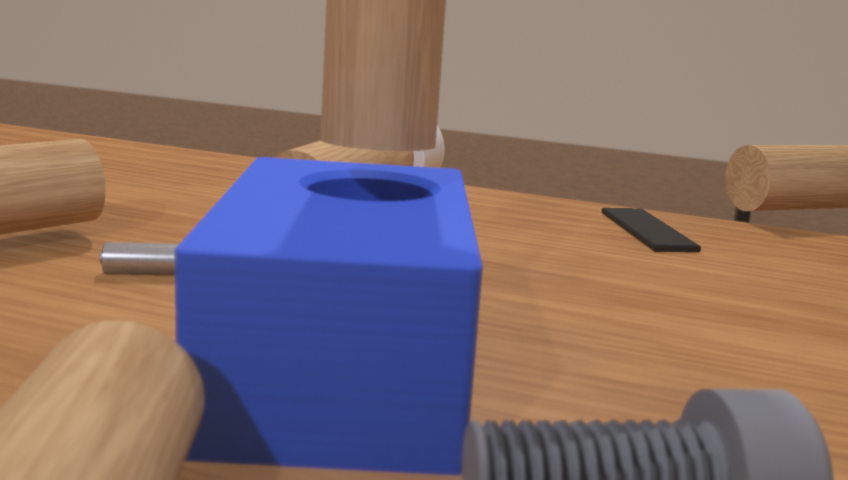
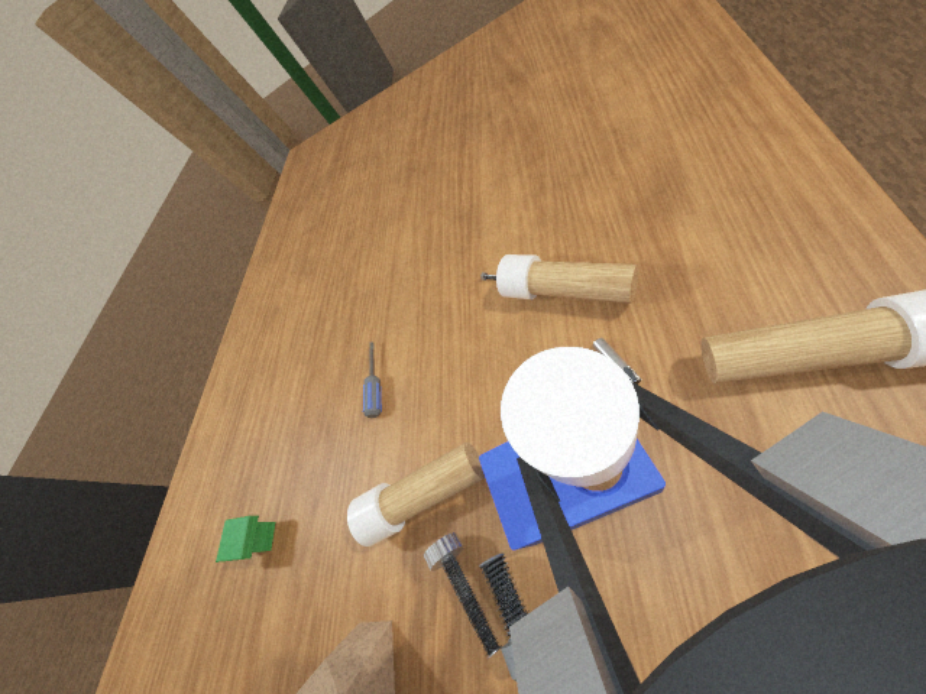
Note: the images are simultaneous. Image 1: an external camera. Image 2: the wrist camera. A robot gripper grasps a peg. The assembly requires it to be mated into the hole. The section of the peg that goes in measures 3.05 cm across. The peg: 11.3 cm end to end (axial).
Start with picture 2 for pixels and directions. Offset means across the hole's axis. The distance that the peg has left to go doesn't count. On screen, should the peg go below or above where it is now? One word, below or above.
above
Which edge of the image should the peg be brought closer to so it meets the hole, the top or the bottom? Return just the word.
top
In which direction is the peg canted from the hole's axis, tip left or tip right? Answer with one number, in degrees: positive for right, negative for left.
-3
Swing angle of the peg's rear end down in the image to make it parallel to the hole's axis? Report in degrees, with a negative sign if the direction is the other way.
1
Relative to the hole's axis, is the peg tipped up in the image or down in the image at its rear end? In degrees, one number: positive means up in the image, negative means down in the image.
1
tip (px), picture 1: (378, 143)
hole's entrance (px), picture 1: (370, 184)
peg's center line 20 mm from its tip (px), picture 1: (382, 66)
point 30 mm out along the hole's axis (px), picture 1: (375, 71)
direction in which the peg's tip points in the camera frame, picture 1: [-0.07, 0.98, 0.21]
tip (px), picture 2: (593, 462)
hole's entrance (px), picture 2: (594, 462)
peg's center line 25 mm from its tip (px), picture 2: (589, 455)
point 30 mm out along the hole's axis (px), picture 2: (586, 455)
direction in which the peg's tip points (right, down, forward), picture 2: [0.39, 0.43, 0.81]
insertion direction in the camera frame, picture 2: [0.45, 0.41, 0.80]
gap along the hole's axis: 11 mm
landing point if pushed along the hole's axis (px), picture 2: (596, 464)
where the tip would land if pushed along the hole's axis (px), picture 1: (376, 184)
